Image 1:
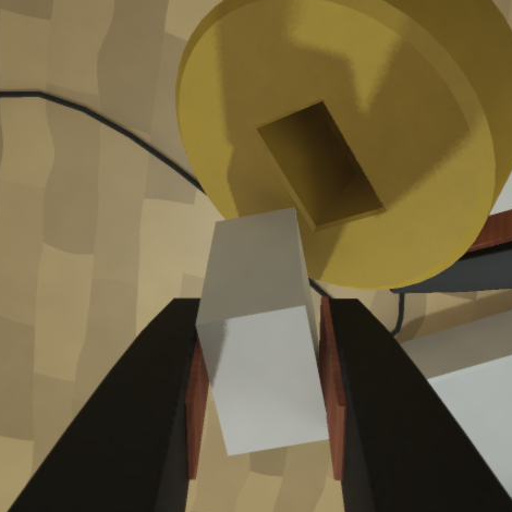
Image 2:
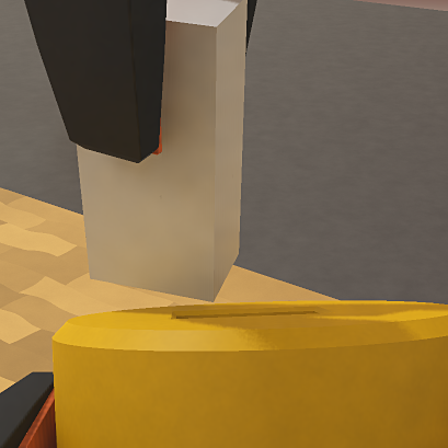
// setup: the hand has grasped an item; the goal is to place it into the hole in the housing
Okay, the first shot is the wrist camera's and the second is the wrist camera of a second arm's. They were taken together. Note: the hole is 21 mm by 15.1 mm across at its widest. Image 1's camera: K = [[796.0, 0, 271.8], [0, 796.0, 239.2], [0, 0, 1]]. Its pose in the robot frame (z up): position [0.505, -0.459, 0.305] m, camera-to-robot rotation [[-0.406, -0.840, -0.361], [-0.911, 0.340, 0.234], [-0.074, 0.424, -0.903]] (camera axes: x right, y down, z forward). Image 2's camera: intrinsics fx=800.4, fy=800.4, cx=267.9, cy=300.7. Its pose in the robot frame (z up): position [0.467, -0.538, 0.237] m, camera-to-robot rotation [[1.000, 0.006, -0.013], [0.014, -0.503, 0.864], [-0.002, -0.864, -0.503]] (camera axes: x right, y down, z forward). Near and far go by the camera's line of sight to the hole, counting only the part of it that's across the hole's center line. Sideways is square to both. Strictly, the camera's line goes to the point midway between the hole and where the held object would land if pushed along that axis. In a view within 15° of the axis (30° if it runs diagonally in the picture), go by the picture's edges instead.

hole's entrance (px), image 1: (317, 169)
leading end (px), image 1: (266, 266)
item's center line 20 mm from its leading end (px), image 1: (265, 312)
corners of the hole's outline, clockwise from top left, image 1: (254, 130), (320, 102), (382, 209), (314, 228)
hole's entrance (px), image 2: (249, 312)
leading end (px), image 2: (166, 265)
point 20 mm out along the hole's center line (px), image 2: (245, 173)
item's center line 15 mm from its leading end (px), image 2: (164, 183)
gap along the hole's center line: 7.0 mm
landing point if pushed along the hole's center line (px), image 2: (168, 308)
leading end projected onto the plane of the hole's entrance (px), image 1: (283, 244)
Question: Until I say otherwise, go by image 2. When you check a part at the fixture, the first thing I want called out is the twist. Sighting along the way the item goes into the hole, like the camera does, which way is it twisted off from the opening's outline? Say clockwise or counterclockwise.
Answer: clockwise
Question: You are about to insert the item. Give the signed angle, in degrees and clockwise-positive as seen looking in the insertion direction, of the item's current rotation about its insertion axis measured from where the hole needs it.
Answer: +20°
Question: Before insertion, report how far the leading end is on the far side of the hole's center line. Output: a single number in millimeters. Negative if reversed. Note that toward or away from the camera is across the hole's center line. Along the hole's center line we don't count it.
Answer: 16.0
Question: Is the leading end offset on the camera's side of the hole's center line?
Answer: no
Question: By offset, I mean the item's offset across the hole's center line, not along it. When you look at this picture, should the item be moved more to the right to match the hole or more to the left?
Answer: right
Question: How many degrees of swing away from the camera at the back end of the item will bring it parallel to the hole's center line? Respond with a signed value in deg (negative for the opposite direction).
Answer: 34
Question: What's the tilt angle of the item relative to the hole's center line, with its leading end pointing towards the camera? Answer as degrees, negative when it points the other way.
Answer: -34
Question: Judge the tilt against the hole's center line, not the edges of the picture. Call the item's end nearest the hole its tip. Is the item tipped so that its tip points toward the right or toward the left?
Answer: Its tip points toward the left.
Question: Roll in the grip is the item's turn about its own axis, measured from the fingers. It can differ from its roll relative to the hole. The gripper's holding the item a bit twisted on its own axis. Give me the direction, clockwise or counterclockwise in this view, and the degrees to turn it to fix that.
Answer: Clockwise, 11°
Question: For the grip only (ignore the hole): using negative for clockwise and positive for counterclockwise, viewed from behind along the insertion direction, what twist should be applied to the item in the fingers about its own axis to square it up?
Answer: -11°
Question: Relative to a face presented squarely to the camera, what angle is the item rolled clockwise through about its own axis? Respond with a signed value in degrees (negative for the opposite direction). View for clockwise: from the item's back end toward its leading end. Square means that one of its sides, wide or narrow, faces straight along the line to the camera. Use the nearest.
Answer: 21
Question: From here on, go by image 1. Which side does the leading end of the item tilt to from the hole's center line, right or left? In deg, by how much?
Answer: 13 degrees left
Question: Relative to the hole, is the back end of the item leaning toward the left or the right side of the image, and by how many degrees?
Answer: Toward the right side, 13 degrees
